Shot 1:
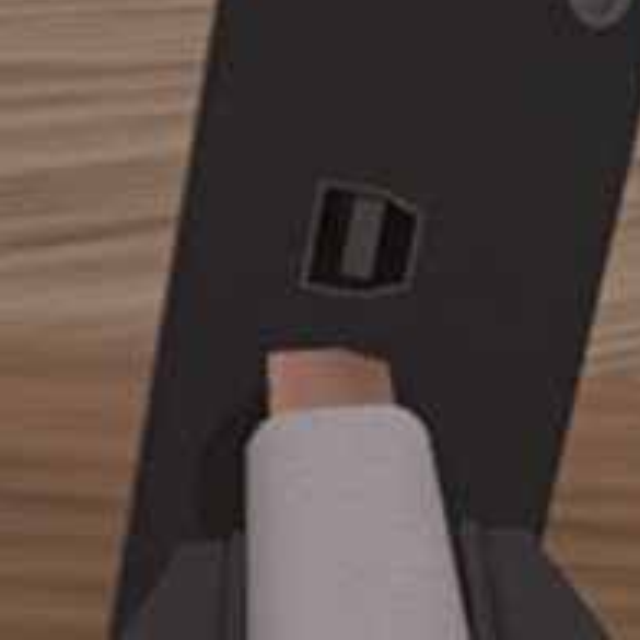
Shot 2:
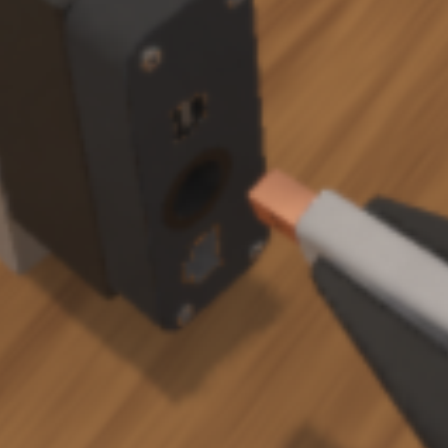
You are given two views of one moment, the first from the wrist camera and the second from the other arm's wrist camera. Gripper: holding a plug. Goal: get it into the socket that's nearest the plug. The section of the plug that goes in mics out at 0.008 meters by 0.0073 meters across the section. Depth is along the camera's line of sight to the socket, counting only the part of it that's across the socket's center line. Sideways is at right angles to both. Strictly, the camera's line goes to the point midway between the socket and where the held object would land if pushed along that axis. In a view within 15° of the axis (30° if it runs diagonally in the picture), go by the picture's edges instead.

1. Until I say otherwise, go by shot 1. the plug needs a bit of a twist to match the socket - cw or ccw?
cw
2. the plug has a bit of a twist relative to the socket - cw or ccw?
ccw
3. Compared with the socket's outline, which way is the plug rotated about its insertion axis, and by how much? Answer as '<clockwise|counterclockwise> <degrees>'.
counterclockwise 12
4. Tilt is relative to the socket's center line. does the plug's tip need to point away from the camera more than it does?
no
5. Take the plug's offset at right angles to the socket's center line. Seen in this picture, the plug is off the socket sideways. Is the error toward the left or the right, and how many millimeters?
Toward the left, 2.8 mm
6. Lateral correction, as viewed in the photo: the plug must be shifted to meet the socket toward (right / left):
Right
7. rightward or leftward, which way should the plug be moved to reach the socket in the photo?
rightward
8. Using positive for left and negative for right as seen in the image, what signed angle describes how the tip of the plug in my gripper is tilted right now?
2°
